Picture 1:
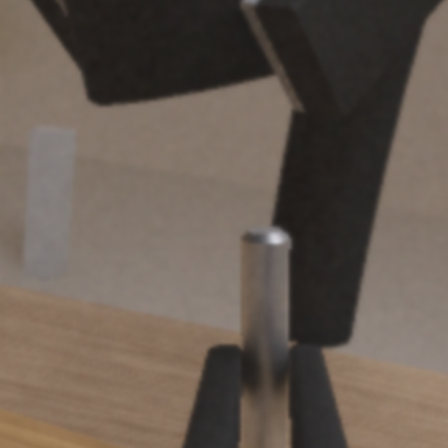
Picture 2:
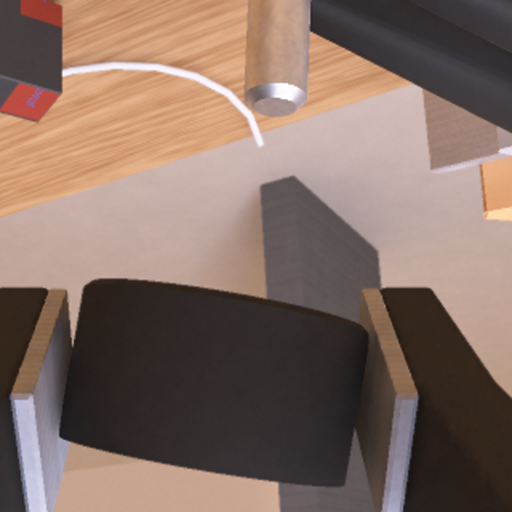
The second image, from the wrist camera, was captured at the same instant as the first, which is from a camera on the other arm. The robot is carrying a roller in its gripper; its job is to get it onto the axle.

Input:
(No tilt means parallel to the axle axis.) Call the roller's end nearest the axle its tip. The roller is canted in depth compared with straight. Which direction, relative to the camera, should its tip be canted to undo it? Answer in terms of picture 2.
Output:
Away from the camera
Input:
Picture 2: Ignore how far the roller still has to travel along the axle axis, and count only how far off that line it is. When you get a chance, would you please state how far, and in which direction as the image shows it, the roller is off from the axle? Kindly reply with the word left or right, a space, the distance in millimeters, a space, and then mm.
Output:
left 4.8 mm
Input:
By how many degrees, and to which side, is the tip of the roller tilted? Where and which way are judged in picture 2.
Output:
7° to the right
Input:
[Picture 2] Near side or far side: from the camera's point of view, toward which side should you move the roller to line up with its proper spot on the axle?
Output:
Near side
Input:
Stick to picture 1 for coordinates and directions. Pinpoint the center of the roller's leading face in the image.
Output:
[208, 79]
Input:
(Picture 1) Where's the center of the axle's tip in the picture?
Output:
[264, 230]
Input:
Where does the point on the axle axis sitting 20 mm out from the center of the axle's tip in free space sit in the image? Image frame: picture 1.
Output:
[264, 98]
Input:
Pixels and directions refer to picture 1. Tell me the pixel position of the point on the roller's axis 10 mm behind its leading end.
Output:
[194, 8]
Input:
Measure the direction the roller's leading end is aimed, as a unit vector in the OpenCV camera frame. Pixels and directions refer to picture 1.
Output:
[0.19, 0.92, 0.34]
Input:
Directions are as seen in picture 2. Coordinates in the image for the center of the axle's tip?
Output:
[275, 107]
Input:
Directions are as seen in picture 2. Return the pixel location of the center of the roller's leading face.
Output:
[227, 307]
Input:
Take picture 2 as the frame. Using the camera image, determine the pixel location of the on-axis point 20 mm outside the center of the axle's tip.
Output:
[268, 270]
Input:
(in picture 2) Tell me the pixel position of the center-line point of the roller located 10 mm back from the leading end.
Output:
[213, 387]
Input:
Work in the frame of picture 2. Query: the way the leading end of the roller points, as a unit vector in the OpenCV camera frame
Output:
[0.17, -0.99, 0.01]
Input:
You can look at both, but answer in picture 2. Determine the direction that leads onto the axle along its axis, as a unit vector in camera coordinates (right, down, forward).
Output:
[0.05, -0.99, 0.14]
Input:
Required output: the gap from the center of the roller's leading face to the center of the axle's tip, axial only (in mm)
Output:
23.0
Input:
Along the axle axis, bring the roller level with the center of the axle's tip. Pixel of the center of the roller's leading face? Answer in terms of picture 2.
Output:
[235, 130]
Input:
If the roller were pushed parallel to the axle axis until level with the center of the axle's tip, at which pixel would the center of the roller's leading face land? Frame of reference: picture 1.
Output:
[211, 234]
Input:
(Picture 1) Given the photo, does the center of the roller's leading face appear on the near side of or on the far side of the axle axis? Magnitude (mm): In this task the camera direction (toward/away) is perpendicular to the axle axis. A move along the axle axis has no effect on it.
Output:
1.9 mm to the near side
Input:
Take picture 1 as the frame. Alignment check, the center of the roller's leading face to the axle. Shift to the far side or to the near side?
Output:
Far side
